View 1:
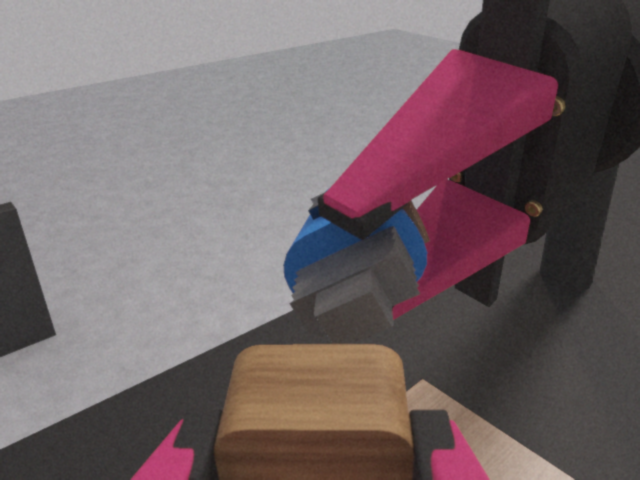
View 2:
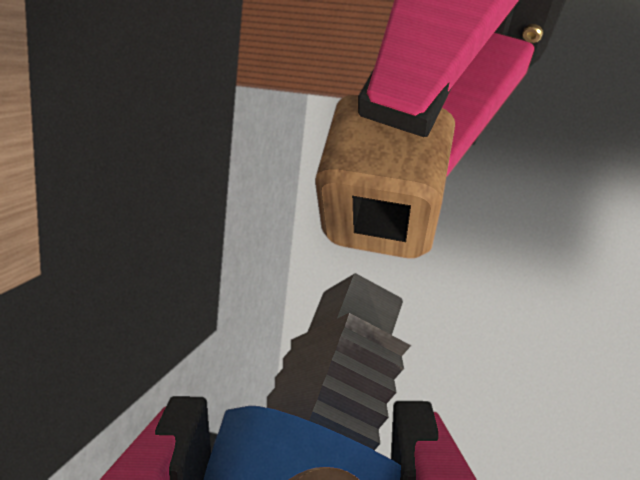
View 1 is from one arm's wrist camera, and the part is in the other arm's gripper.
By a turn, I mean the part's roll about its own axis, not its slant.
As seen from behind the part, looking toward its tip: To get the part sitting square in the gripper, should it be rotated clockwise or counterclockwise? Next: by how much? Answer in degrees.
Counterclockwise, 24.6 degrees
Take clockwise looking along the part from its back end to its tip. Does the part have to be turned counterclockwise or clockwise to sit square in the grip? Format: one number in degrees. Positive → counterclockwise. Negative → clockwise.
24.6
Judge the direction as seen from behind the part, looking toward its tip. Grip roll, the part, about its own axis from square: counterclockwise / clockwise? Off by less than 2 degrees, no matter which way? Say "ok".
Clockwise
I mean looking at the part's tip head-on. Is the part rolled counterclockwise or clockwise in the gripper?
Counterclockwise
